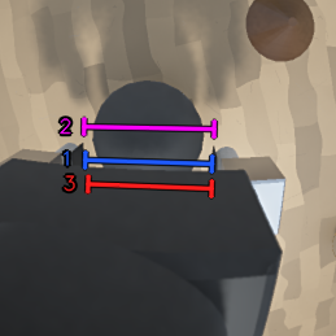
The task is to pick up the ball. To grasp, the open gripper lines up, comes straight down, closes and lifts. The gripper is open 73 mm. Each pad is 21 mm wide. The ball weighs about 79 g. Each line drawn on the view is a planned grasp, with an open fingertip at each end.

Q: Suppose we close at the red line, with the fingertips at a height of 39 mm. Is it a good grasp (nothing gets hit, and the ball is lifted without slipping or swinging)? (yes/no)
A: no
